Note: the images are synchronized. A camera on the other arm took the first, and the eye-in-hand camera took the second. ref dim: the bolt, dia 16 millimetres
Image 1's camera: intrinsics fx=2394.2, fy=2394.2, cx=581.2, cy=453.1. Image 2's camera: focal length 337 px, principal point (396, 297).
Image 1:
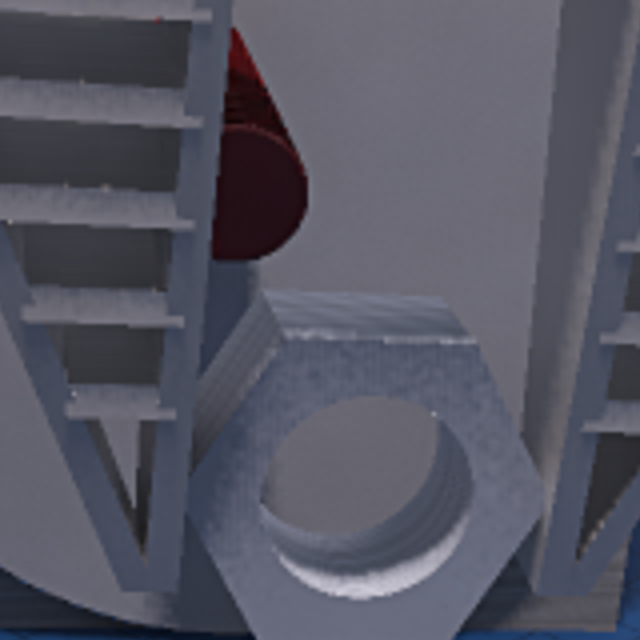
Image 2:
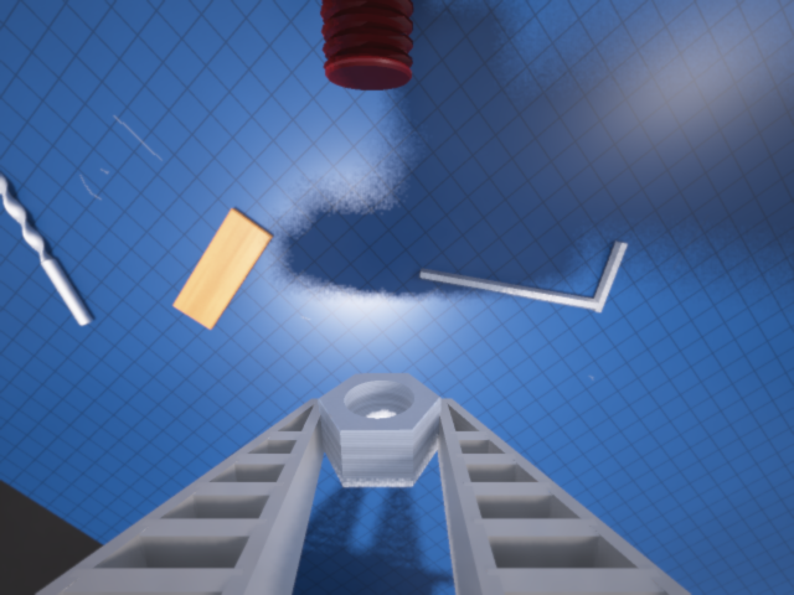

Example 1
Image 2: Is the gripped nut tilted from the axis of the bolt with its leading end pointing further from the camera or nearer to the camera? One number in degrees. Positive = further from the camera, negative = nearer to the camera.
3.7
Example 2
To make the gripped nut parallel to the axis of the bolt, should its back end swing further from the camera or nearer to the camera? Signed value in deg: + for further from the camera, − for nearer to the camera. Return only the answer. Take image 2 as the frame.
3.7
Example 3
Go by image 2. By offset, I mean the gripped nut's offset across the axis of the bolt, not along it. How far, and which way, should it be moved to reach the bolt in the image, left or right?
1 mm left
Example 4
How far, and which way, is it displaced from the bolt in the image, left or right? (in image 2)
1 mm right
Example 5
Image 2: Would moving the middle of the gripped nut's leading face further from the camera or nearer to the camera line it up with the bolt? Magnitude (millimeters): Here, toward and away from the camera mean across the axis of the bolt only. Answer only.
0 mm
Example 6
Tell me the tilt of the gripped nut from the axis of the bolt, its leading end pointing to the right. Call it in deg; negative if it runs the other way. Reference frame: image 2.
-0.4
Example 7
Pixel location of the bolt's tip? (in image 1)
(238, 196)
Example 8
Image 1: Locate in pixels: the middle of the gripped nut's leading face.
(338, 440)
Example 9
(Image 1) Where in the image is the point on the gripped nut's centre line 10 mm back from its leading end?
(360, 482)
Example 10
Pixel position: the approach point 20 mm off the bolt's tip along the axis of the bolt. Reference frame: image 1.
(261, 255)
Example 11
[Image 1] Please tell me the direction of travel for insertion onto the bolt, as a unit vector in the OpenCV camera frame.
[-0.24, -0.39, 0.89]
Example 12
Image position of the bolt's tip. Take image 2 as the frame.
(369, 79)
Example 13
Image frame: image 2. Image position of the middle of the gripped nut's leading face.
(379, 397)
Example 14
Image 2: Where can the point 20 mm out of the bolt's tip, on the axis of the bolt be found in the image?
(371, 196)
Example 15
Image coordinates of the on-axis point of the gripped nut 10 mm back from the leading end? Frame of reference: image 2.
(380, 433)
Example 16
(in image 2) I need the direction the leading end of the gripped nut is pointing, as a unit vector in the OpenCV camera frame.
[-0.01, -0.97, -0.25]
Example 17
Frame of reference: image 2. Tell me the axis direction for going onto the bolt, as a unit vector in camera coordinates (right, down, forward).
[0.00, -0.95, -0.31]
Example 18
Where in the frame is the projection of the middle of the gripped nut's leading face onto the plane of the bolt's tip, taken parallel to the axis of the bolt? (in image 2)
(373, 80)
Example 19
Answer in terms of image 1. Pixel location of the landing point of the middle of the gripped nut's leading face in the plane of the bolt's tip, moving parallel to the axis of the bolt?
(245, 200)
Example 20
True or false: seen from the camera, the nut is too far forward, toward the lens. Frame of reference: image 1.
False
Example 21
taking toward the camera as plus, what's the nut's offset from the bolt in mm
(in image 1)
-1 mm
